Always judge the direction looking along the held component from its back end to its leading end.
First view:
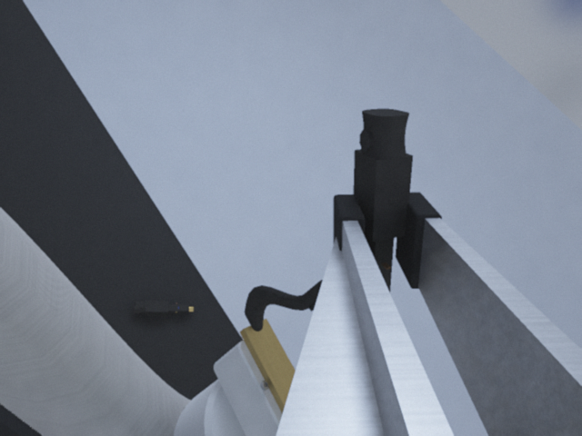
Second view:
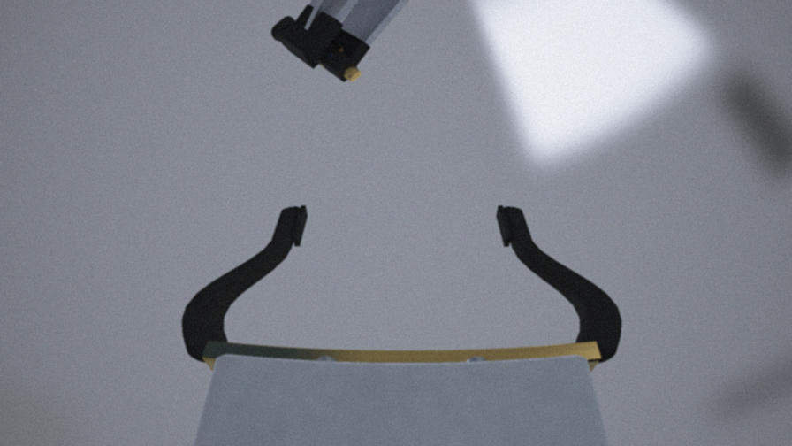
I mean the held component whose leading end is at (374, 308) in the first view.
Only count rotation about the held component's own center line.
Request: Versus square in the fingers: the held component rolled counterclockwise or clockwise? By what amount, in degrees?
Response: 18° counterclockwise
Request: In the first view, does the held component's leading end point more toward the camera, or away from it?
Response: Away
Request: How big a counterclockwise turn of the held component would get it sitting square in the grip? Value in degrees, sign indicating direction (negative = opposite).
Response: -18
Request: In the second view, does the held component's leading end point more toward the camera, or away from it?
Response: Toward
